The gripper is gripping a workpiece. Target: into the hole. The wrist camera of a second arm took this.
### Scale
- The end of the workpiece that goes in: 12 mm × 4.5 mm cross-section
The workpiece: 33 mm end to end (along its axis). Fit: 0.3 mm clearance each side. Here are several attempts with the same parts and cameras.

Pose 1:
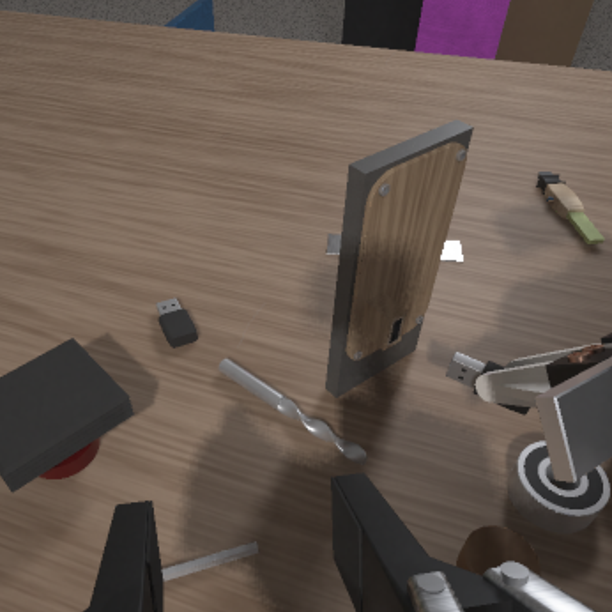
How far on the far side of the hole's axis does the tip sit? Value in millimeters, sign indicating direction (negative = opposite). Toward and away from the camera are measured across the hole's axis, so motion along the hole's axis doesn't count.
2.7
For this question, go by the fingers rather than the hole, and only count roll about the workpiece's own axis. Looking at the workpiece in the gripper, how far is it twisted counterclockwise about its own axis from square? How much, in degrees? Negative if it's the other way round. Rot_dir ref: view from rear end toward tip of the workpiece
18
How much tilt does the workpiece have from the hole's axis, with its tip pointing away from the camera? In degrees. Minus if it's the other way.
-16
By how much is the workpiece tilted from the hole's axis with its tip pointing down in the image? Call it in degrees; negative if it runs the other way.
14
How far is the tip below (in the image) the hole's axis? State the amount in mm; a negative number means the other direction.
-3.1
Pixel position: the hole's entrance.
x=395, y=330

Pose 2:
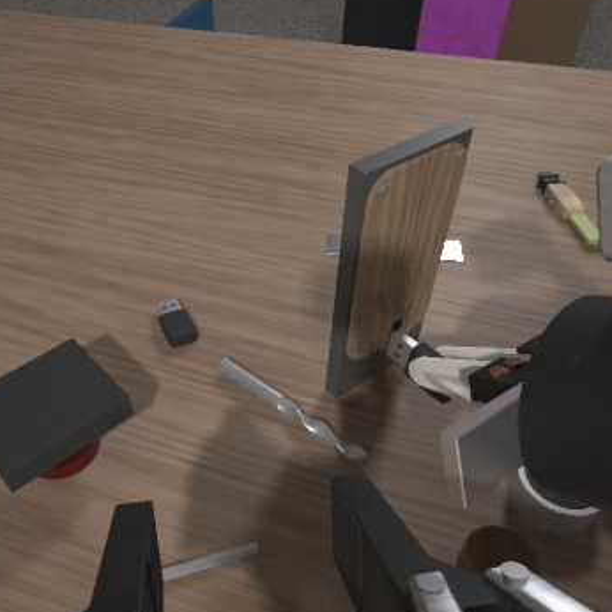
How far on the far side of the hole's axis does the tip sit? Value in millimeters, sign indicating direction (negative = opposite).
-0.2
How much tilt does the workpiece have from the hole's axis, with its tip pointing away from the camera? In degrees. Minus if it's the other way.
0
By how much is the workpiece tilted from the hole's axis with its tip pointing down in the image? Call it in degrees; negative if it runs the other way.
0
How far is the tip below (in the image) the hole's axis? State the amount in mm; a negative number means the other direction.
4.1
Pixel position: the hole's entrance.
x=395, y=330

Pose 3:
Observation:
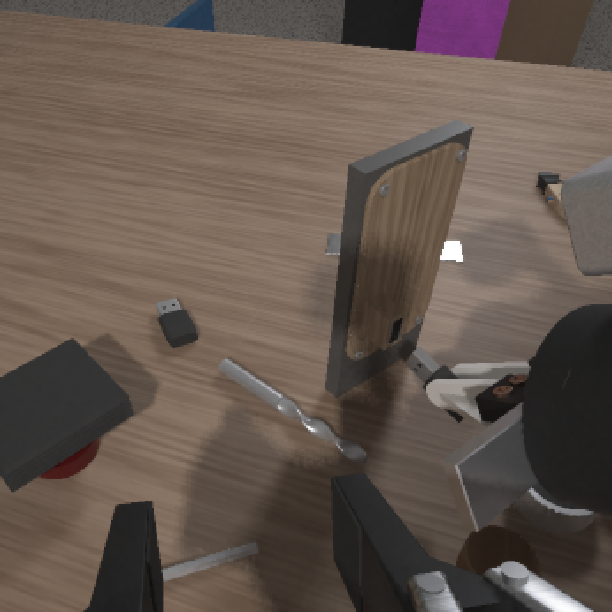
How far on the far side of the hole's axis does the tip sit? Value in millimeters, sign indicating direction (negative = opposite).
4.1
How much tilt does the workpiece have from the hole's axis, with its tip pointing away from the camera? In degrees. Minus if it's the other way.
-17
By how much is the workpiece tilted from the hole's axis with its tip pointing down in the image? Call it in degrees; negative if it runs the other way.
-7
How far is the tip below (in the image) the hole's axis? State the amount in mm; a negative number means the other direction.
3.5
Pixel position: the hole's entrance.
x=395, y=330

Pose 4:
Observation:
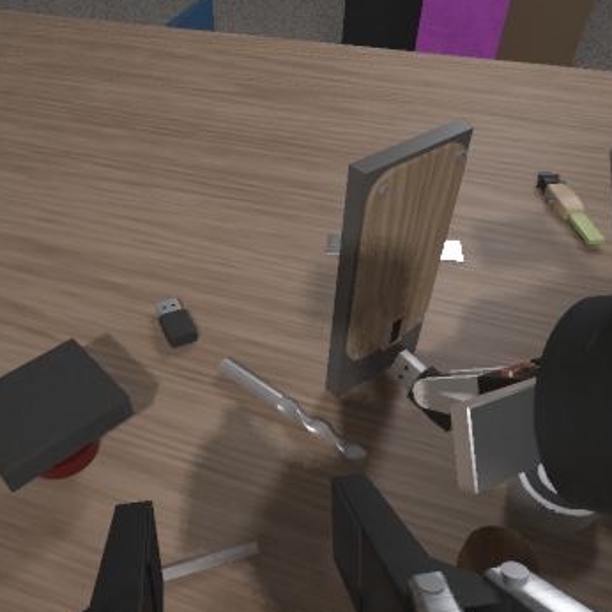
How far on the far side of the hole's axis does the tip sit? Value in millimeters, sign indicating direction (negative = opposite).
-8.3
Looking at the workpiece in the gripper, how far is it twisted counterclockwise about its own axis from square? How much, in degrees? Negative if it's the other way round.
4
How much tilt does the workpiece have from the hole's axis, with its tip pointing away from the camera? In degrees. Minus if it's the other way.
-8
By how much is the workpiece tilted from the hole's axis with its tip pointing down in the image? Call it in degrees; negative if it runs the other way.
-3
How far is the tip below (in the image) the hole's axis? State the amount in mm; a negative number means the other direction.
9.2
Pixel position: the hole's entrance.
x=395, y=330

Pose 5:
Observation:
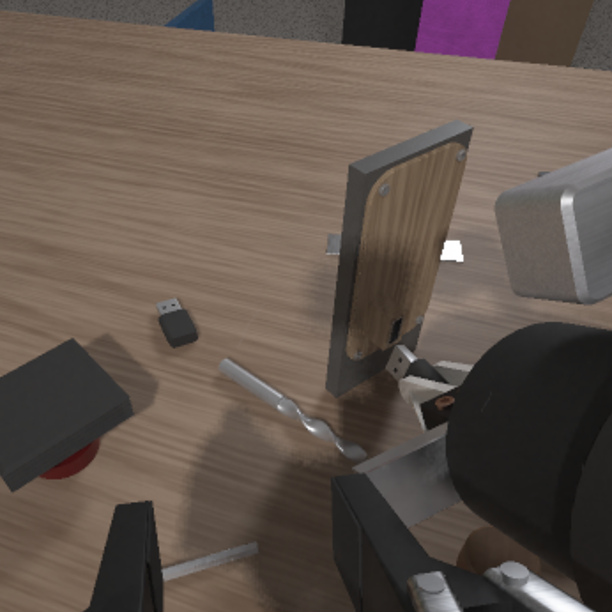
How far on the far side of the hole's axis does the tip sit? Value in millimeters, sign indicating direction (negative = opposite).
-0.5
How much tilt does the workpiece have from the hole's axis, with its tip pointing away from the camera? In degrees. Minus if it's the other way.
10
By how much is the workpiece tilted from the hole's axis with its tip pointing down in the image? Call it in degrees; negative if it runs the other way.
-6
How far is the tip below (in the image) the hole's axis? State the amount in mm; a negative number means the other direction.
8.4
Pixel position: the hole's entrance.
x=395, y=330
